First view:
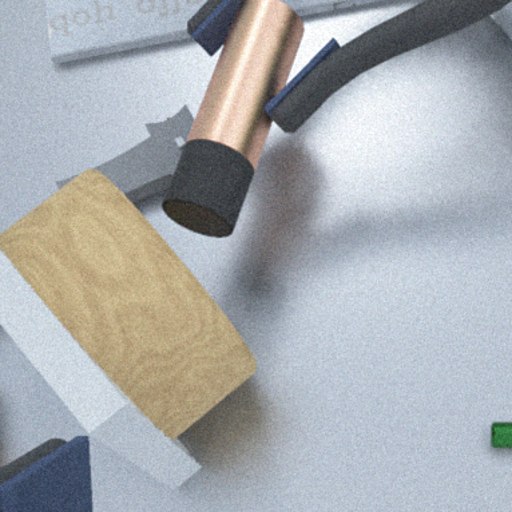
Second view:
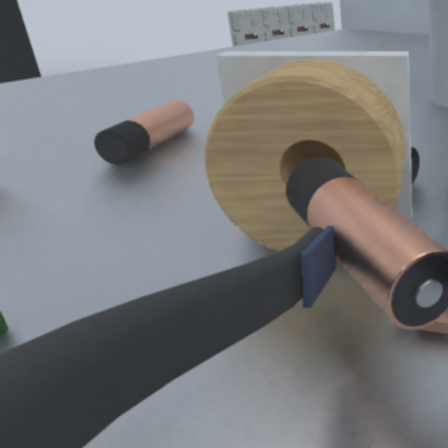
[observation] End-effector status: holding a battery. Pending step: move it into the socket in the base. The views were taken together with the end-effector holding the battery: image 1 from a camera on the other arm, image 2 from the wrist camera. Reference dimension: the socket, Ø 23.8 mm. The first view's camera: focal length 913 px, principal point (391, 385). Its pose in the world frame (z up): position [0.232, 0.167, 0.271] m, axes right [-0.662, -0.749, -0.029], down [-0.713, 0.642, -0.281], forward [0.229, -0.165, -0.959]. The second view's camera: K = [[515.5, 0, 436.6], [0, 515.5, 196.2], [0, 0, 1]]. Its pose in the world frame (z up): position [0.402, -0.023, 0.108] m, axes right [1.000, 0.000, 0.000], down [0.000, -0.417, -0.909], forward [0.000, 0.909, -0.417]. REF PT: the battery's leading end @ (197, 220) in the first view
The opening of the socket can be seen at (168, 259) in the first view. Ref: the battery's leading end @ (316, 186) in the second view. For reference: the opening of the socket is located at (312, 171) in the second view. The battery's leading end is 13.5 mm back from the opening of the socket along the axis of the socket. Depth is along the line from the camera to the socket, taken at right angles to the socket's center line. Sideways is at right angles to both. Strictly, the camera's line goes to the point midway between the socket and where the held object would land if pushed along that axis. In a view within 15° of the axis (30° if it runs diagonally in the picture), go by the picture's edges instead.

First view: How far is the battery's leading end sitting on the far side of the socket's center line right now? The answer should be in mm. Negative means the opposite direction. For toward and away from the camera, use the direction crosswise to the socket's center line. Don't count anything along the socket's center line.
2.0
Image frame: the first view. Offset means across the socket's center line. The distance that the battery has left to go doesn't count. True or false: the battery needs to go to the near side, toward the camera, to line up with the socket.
True
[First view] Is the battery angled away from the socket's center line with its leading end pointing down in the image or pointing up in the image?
Down
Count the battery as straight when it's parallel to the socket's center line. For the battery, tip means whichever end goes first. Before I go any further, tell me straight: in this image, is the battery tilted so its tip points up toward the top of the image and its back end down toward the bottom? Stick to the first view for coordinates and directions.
No
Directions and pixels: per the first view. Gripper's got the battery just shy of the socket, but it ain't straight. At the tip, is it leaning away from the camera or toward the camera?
Toward
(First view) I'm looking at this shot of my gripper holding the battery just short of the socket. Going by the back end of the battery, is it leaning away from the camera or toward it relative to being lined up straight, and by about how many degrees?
Away from the camera, 18°
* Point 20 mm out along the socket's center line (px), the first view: (224, 215)
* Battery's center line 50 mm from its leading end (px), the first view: (251, 73)
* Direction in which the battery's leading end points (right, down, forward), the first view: [-0.26, 0.92, -0.28]
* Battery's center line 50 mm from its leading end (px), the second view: (386, 253)
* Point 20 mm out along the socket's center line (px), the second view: (299, 194)
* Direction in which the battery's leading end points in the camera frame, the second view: [-0.55, -0.37, 0.75]
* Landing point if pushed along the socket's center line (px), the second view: (324, 171)
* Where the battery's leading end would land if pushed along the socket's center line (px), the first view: (159, 249)
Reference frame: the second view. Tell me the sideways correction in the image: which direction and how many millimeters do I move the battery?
Left, 3.5 mm
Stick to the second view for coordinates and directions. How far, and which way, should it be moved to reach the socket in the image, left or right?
3.5 mm left
